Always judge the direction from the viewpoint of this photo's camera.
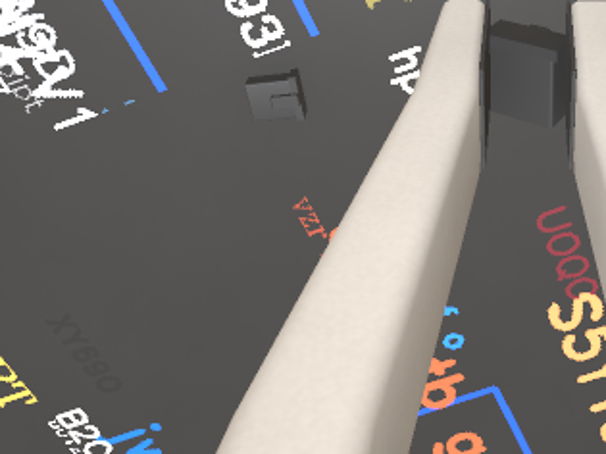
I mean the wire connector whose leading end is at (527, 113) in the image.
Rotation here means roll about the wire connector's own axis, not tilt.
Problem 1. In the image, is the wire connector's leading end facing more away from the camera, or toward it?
Away
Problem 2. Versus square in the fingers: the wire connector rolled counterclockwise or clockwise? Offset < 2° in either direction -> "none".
Clockwise
